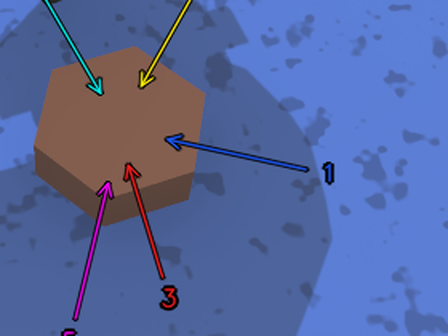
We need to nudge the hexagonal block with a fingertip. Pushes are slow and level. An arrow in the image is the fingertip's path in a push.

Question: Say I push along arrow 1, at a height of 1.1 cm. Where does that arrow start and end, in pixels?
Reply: From (306, 169) to (167, 139)

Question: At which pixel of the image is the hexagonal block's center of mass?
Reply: (119, 134)

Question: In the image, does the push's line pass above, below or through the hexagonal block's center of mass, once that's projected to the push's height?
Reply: Through it

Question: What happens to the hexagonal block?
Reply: It slides along with almost no turn.
